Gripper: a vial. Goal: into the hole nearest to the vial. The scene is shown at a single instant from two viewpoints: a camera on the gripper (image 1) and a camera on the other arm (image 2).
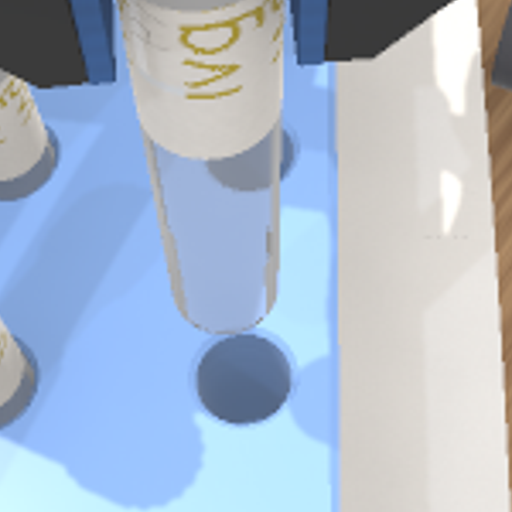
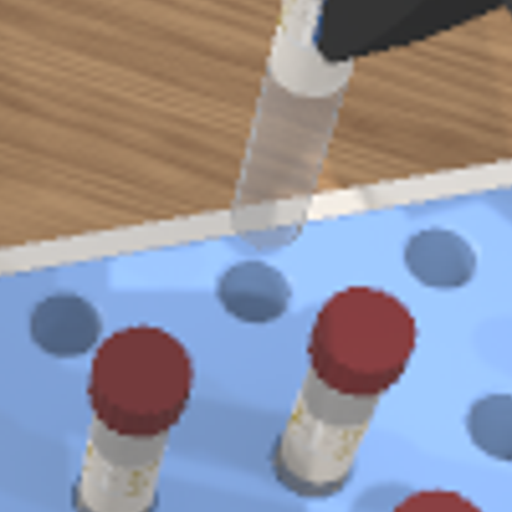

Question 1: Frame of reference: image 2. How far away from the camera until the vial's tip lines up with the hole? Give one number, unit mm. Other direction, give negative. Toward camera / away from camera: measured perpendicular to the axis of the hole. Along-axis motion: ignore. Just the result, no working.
1.3
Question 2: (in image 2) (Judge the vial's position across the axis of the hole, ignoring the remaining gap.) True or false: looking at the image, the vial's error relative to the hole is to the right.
False
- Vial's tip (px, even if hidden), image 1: (225, 288)
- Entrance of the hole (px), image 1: (243, 376)
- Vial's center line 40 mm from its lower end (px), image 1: (208, 87)
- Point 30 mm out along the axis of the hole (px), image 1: (221, 273)
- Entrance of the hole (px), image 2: (255, 288)
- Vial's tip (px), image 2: (265, 222)
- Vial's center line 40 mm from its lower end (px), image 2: (311, 59)
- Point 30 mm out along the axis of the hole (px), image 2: (285, 191)
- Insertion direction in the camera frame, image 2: [0.00, 0.46, 0.89]
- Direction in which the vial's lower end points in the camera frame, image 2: [-0.02, 0.51, 0.86]
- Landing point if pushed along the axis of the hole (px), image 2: (245, 292)
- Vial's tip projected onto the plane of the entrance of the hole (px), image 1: (240, 361)
